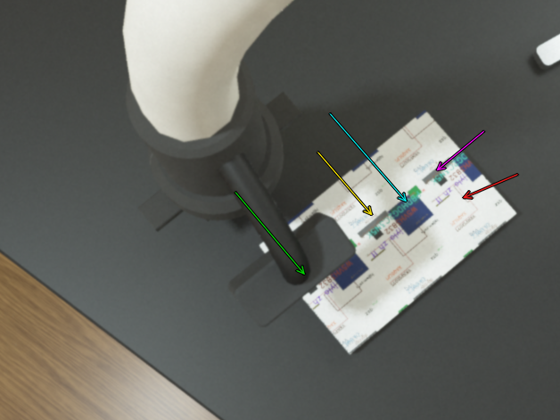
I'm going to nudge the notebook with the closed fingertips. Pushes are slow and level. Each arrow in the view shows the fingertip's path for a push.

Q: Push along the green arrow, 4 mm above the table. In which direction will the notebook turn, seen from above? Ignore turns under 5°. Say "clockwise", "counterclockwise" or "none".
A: counterclockwise
